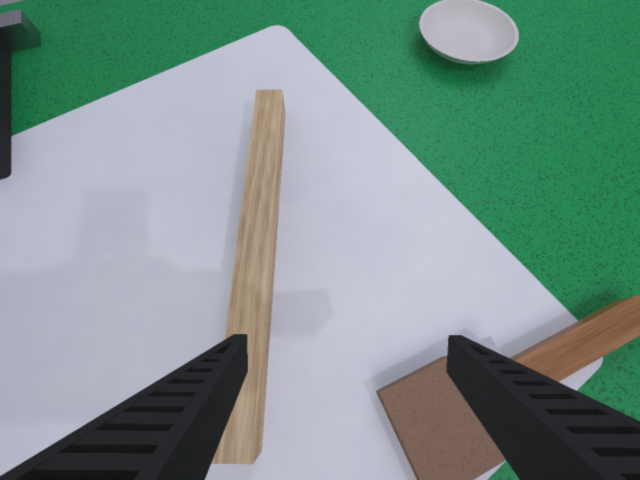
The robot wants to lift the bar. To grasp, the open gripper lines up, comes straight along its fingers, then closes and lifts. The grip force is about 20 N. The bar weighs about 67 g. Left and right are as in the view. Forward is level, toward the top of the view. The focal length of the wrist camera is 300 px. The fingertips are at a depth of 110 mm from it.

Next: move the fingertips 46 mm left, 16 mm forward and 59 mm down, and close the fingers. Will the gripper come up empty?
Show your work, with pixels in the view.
Open fingertips: [192, 327] and [321, 328]
Their height above the table: 15 mm
Way in: clear.
The fingers overlap it by 14 mm from their tips.
Width at the pads: 20 mm
Once gripped, the pads press on it head-on.
Weight: about 67 g
Center of mass: [258, 237]
The pads can hold that.
Answer: No.

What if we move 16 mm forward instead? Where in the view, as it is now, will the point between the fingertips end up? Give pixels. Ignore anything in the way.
[345, 309]

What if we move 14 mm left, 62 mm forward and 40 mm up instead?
[307, 144]
